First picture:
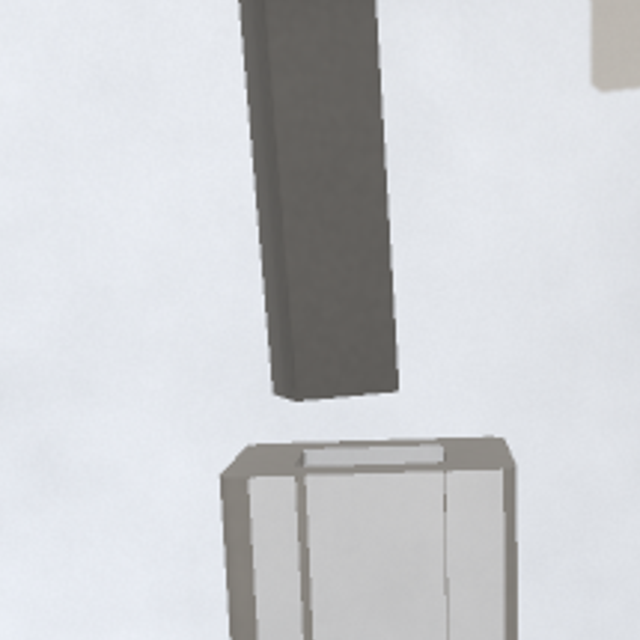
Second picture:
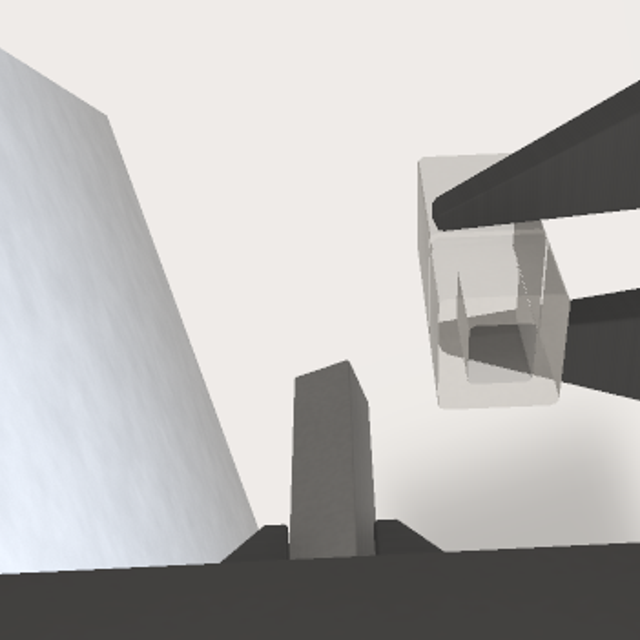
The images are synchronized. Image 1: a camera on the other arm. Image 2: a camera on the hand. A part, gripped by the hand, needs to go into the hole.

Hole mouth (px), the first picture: (371, 455)
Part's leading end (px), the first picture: (334, 392)
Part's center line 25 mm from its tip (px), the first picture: (308, 32)
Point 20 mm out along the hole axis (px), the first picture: (360, 109)
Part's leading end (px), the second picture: (332, 391)
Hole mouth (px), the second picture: (501, 354)
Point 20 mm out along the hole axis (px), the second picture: (521, 439)
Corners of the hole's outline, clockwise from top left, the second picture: (469, 326), (537, 323), (532, 381), (467, 384)
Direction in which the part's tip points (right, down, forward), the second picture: [-0.04, -0.70, 0.71]
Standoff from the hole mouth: 2.1 mm
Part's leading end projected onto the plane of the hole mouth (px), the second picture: (332, 383)
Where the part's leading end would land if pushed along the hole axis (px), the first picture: (335, 420)
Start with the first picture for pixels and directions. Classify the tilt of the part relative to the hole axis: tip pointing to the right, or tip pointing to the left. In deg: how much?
Right, 1.9°
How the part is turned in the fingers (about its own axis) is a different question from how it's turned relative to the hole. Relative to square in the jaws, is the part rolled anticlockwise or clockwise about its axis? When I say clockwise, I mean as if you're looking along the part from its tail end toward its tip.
Anticlockwise
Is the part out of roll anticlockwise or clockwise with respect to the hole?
Anticlockwise
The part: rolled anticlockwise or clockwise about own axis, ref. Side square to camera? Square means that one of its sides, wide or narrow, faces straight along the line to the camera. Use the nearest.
Anticlockwise
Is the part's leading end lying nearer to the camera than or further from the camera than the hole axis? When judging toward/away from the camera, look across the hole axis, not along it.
Further
